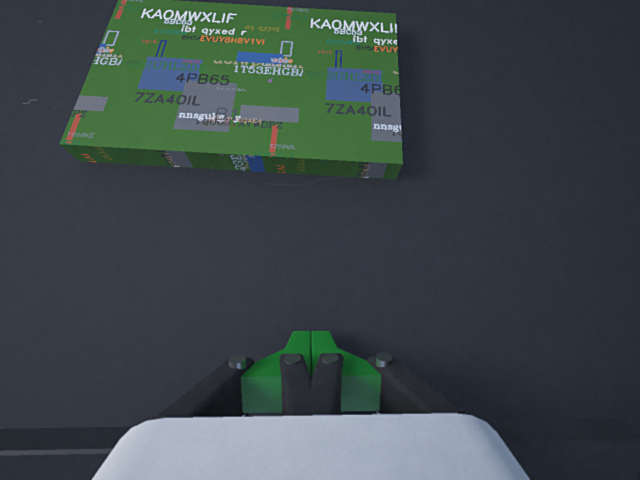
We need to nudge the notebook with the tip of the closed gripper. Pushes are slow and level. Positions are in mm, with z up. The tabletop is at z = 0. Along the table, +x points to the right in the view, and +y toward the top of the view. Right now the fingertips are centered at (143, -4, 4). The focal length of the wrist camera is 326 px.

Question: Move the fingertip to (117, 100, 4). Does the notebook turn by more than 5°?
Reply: No

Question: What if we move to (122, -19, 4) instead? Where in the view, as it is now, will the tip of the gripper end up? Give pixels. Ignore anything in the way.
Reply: (247, 396)

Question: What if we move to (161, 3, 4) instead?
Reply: (362, 325)
